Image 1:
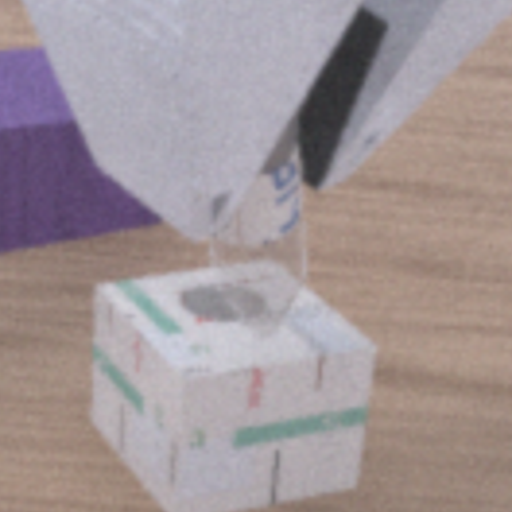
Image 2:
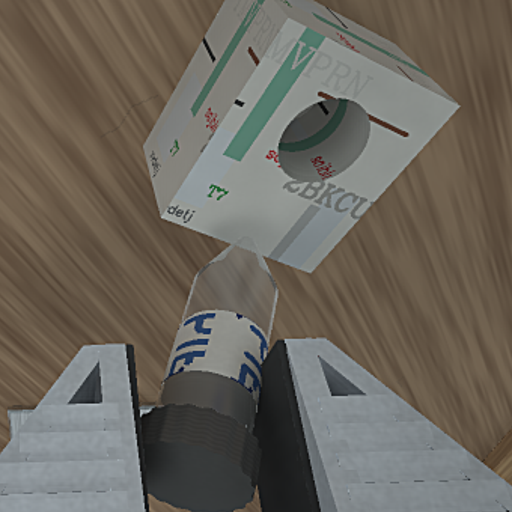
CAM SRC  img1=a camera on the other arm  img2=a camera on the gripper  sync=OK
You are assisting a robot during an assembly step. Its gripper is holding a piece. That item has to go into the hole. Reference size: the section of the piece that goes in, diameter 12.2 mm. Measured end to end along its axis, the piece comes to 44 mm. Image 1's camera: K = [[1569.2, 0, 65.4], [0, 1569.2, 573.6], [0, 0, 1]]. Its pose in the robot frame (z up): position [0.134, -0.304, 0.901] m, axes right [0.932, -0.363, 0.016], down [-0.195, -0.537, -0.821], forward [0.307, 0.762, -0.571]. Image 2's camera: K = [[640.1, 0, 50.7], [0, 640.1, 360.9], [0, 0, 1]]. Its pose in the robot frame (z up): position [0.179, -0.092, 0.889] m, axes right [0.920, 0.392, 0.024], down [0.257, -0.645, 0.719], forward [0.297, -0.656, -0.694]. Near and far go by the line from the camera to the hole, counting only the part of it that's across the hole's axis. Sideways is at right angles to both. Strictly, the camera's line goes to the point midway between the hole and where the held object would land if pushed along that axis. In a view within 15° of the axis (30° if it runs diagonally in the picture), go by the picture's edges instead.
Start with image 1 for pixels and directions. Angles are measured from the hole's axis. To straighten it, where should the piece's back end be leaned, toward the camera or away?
It should be leaned away from the camera.
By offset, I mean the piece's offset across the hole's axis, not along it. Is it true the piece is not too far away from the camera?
Yes
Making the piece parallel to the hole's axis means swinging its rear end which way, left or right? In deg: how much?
8° right
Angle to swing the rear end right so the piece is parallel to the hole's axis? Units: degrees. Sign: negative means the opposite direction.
+8
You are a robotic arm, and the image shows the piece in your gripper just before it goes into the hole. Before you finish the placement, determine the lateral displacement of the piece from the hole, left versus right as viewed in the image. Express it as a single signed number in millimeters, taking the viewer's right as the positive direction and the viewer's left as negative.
+6.5 mm
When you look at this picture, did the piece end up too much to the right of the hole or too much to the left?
right
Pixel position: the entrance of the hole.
[222, 302]
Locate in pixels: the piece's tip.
[266, 332]
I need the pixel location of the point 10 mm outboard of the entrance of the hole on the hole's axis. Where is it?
[227, 237]
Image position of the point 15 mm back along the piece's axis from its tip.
[257, 249]
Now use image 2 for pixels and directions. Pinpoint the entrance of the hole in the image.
[323, 142]
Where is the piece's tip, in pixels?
[245, 244]
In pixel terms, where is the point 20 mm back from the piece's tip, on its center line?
[223, 335]
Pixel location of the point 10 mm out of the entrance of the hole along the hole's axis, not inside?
[347, 178]
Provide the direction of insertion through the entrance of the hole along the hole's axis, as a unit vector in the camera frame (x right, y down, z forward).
[-0.02, -0.72, 0.69]
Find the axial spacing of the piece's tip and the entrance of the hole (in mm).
3.5
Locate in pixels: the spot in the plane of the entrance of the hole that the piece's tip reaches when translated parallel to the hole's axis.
[240, 231]
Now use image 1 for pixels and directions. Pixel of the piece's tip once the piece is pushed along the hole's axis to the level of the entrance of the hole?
[264, 355]
